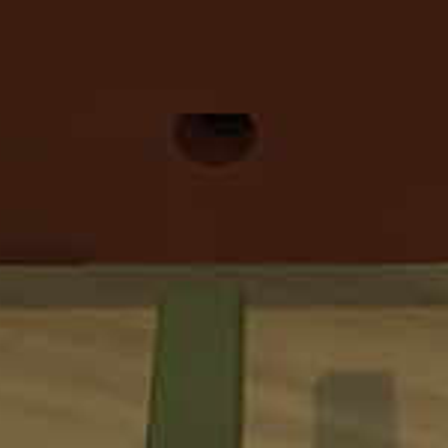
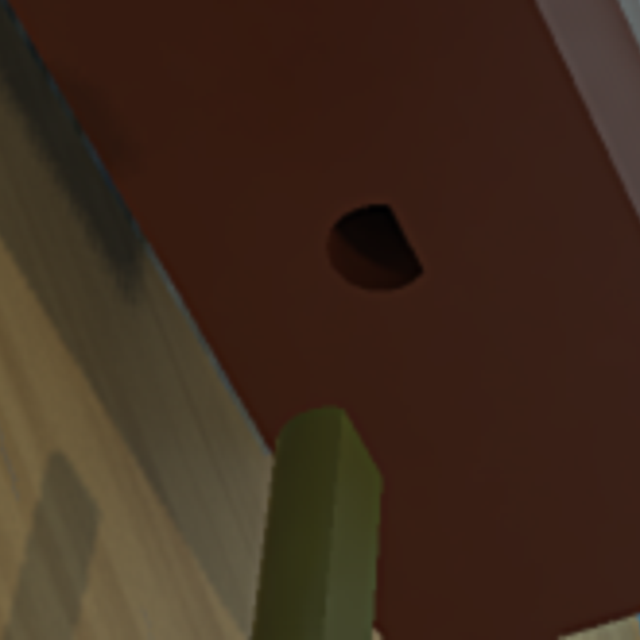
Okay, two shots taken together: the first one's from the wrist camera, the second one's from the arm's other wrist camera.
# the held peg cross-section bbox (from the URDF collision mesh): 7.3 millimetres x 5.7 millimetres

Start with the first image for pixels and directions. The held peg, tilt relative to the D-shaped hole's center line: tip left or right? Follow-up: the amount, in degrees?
Left, 1.1 deg
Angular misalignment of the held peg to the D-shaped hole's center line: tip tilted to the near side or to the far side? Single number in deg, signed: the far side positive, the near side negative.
-1.0
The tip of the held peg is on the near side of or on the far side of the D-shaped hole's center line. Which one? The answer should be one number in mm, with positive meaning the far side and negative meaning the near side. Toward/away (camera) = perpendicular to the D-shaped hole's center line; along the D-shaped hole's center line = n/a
+2.4
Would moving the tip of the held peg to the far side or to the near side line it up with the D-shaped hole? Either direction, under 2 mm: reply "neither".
Near side
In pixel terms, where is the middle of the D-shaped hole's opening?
[214, 133]
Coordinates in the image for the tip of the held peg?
[202, 305]
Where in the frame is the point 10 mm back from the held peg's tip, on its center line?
[197, 398]
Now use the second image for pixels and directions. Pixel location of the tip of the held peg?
[332, 452]
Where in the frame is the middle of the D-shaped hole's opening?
[379, 248]
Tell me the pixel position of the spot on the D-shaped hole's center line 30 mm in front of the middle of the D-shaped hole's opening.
[361, 558]
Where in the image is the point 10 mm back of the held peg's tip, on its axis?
[321, 573]
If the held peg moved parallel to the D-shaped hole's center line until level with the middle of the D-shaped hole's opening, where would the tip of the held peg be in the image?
[348, 258]
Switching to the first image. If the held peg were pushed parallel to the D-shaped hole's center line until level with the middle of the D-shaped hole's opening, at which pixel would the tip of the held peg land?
[215, 155]
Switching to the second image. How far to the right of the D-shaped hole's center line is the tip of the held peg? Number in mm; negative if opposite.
-2.2
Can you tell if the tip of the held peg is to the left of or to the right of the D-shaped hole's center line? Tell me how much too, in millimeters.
Left, 2.2 mm
